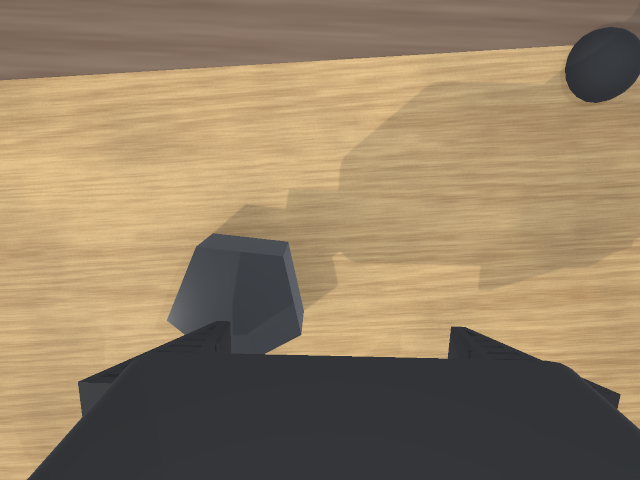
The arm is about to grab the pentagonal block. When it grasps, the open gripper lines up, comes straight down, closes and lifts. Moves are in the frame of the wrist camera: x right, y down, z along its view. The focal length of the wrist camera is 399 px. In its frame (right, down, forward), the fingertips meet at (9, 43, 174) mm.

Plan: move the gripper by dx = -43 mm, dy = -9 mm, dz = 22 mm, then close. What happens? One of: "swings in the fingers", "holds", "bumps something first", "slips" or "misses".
holds

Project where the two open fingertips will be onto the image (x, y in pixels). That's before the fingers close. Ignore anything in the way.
(153, 308) and (346, 312)

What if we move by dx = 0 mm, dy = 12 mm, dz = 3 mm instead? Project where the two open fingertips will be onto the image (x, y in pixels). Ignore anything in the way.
(232, 363) and (447, 368)

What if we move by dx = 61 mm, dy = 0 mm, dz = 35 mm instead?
(361, 320) and (543, 325)
